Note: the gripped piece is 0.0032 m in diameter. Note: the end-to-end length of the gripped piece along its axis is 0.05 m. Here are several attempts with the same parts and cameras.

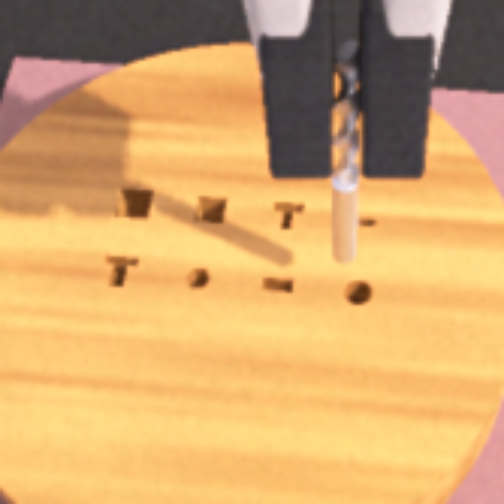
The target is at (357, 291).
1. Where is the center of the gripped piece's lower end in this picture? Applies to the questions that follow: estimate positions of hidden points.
(344, 254)

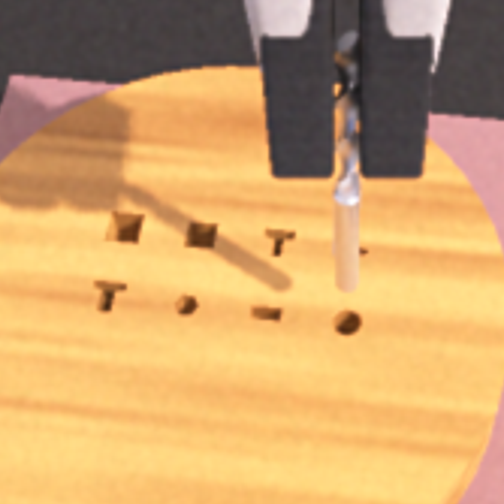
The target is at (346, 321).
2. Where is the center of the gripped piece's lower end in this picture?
(346, 283)

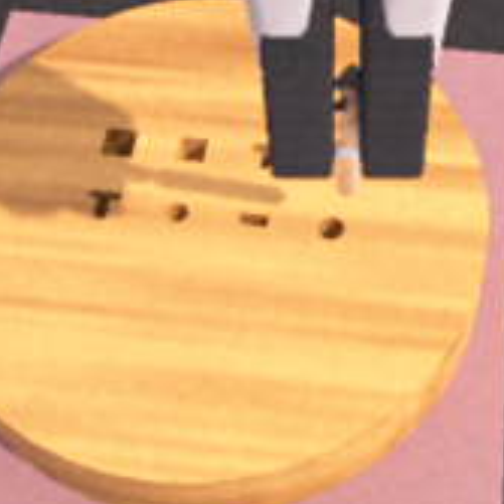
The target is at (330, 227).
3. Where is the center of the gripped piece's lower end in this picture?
(347, 186)

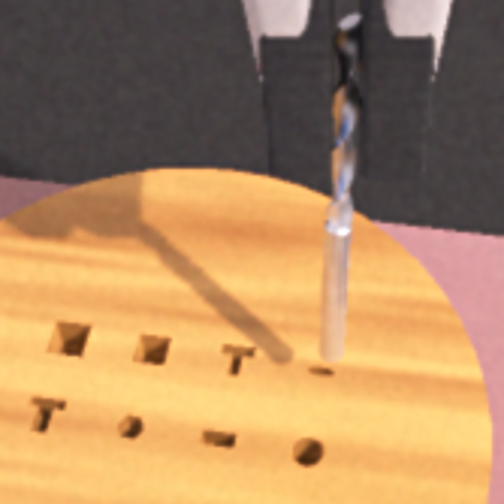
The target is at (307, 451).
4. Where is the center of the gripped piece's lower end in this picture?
(331, 354)
